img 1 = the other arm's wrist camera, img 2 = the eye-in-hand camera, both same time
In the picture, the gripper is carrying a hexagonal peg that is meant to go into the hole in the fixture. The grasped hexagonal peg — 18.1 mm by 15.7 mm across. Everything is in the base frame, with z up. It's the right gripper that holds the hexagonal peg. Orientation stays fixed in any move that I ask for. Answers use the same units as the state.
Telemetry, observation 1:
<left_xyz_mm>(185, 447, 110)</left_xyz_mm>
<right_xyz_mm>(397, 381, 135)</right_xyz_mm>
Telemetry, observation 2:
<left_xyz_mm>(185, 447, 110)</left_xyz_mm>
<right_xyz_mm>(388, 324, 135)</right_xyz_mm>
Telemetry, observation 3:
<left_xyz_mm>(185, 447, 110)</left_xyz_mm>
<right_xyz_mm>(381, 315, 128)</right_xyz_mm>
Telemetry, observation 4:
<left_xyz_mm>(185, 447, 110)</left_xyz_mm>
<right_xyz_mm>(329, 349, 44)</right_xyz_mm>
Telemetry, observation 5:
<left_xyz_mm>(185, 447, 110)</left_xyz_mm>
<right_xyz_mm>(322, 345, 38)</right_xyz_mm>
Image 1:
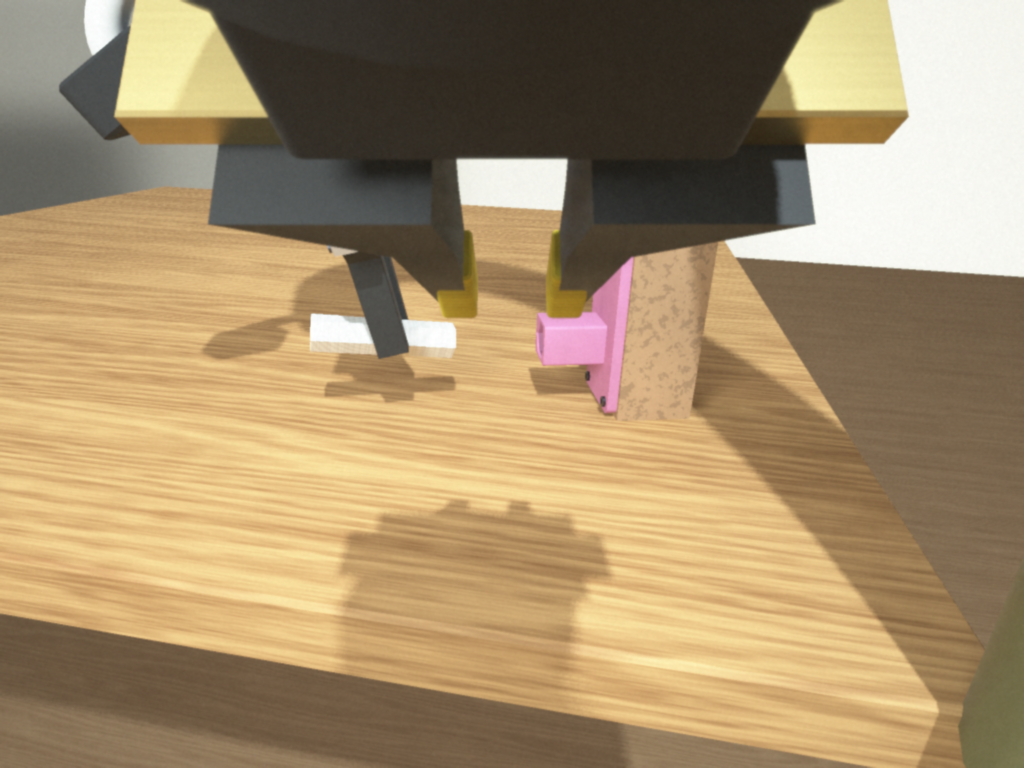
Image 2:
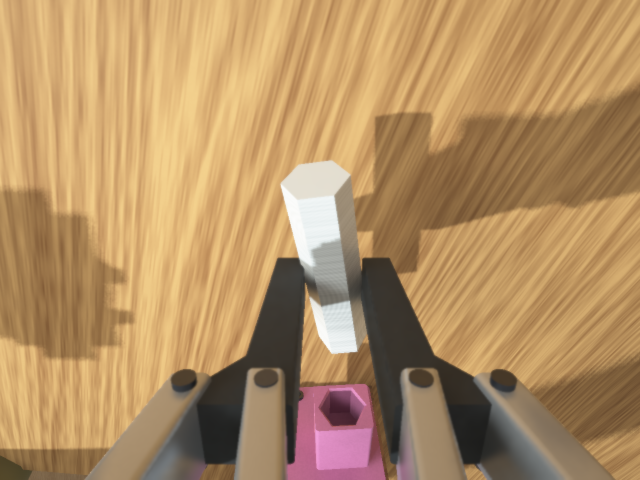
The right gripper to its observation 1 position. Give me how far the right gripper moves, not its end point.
(75, 36, 97)

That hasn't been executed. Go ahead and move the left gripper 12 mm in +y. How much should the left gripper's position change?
(0, 12, 0)
